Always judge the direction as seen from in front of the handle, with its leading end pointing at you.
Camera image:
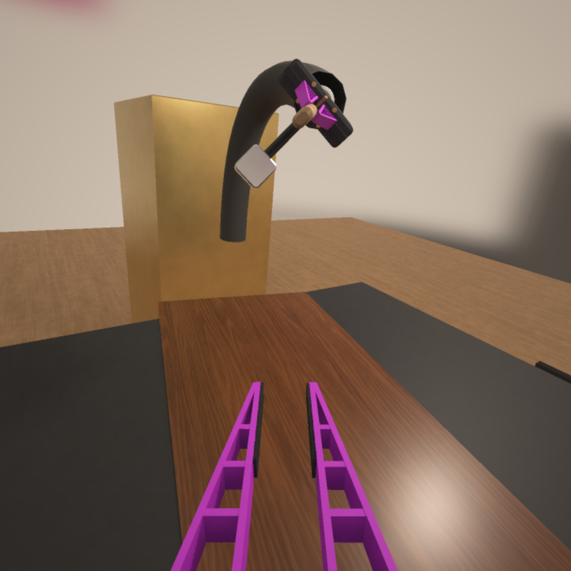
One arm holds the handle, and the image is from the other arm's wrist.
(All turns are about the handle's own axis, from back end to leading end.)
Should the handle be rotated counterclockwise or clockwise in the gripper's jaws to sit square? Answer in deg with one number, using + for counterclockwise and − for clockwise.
0
